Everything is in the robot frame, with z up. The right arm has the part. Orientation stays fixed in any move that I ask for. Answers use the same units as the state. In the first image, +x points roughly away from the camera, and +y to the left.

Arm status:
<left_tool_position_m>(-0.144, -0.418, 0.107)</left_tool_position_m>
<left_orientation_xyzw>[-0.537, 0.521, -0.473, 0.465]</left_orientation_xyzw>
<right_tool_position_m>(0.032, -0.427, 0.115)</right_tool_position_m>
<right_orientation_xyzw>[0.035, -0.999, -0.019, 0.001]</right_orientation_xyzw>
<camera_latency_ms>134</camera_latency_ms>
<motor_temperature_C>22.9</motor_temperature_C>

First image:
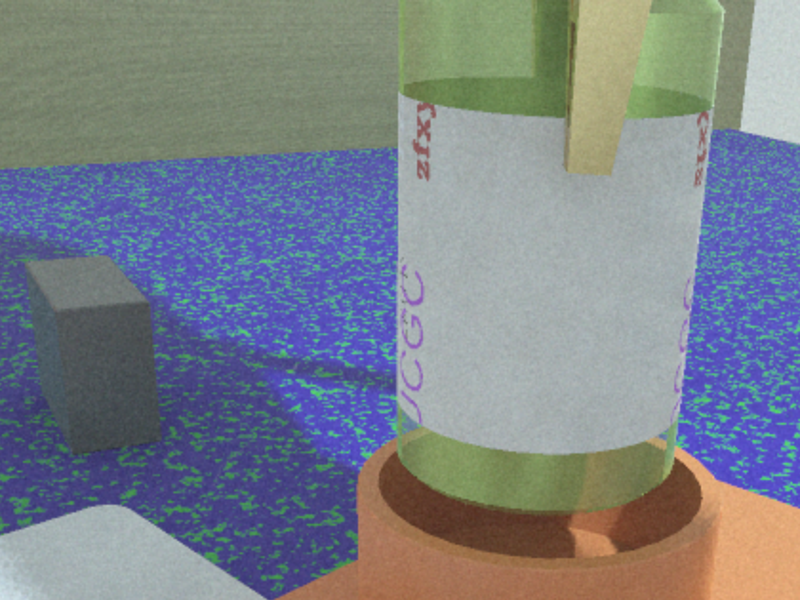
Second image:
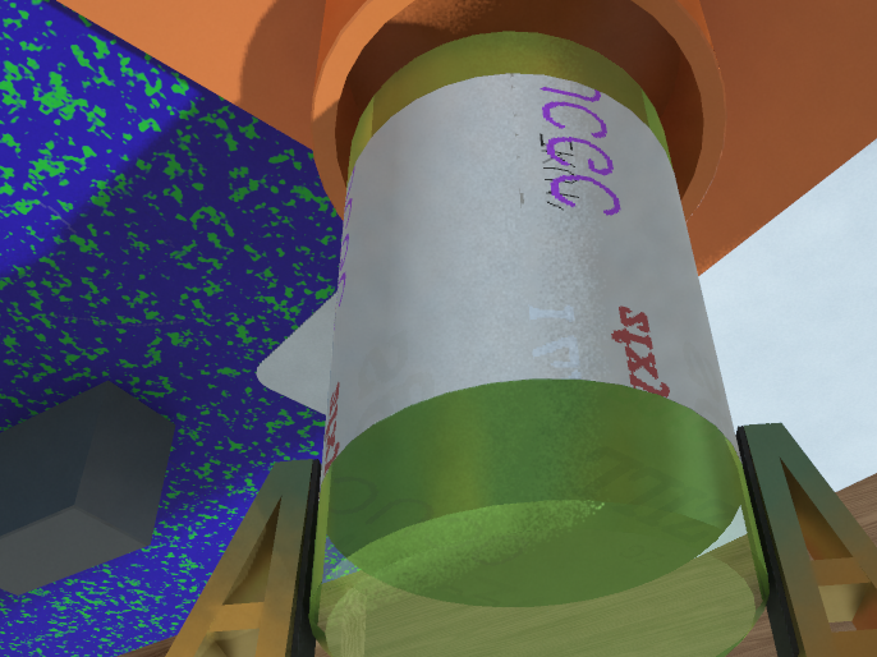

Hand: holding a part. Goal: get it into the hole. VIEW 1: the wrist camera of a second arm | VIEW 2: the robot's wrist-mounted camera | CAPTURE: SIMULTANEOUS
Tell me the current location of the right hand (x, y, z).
(0.032, -0.427, 0.115)

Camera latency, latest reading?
134 ms

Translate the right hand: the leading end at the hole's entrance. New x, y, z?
(0.030, -0.428, 0.111)
